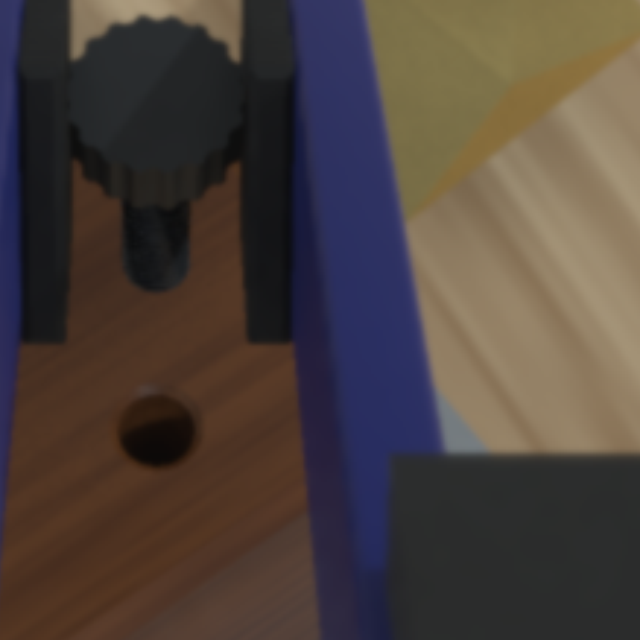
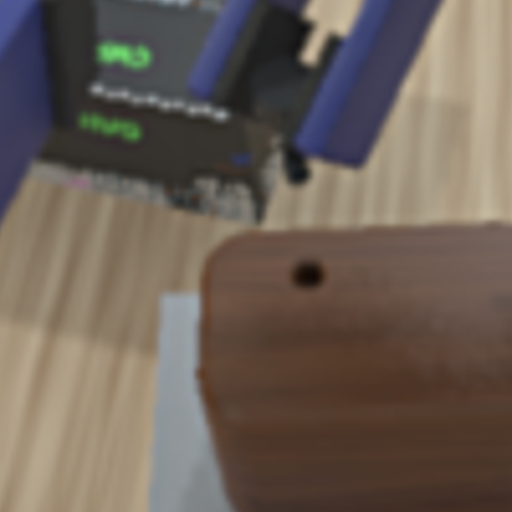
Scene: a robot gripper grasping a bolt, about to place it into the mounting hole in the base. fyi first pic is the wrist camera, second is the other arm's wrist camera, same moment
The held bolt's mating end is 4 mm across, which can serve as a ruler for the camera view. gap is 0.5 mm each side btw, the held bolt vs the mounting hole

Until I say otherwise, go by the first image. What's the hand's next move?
It's lined up and straight, so push it straight in.
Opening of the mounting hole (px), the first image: (156, 427)
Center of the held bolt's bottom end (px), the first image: (155, 263)
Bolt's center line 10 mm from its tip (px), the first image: (155, 179)
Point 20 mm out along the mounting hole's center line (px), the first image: (156, 285)
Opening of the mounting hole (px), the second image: (308, 273)
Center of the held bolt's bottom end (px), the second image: (297, 176)
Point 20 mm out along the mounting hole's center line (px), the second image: (298, 191)
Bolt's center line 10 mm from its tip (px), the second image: (291, 130)
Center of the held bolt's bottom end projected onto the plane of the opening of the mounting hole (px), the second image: (309, 272)
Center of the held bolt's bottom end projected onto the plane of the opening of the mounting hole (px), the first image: (156, 430)
